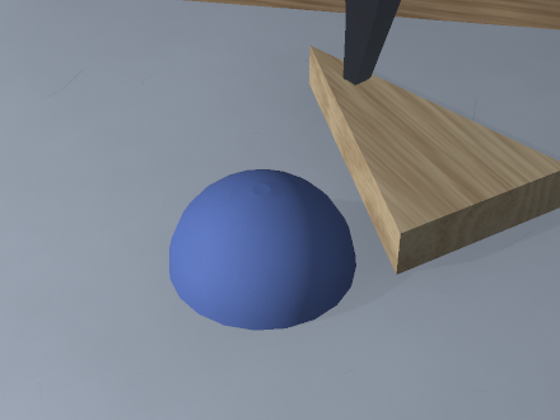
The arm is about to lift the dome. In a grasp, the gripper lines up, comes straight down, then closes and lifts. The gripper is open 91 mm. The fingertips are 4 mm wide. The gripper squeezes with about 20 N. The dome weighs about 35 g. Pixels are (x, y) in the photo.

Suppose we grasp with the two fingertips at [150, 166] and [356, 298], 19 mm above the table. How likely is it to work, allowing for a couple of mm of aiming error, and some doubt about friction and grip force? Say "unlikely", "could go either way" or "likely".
unlikely
